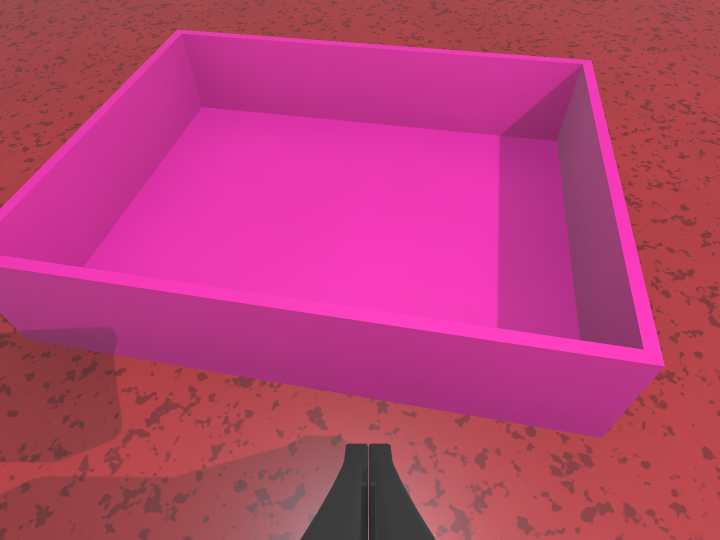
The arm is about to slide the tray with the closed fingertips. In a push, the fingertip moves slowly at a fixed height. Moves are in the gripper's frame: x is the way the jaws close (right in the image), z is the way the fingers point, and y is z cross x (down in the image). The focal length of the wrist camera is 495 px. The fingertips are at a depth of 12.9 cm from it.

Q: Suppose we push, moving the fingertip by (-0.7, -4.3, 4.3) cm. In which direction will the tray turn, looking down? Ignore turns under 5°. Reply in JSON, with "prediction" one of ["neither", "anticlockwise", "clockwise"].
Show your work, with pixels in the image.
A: The push goes from (368, 476) to (347, 293).
In the image, it goes mostly up.
The center of mass is at (339, 200).
The push's line passes through the center of mass.
Pushing up, through the center of mass, slides it with almost no turn.
Answer: {"prediction": "neither"}
